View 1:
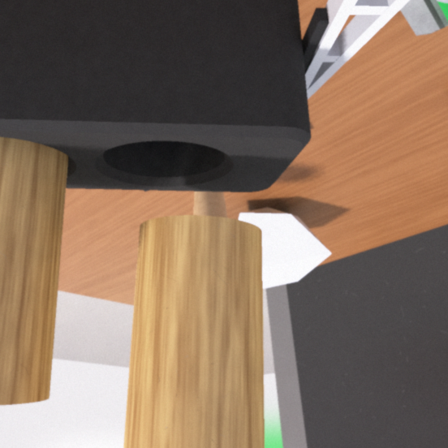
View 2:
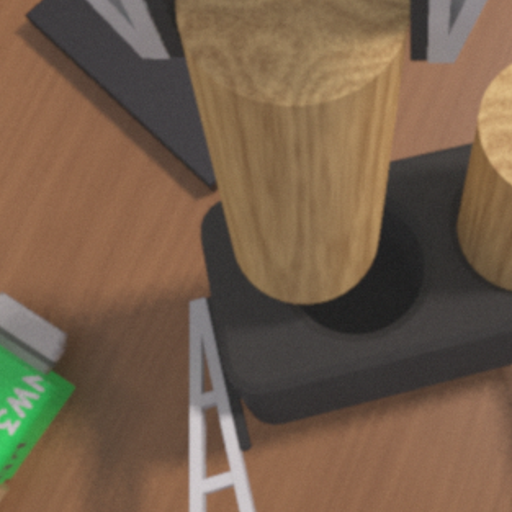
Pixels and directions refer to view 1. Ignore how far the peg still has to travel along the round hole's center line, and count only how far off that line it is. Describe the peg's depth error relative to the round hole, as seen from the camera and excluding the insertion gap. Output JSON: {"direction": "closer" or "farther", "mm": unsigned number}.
{"direction": "farther", "mm": 5}
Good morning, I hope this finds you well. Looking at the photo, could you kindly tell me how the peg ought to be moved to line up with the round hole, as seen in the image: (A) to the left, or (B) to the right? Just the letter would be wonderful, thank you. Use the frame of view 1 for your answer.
A
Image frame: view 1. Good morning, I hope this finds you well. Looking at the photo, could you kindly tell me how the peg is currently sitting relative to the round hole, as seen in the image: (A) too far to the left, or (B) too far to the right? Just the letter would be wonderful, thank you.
B
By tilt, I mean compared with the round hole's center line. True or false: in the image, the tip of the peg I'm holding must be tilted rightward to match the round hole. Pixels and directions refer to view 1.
False
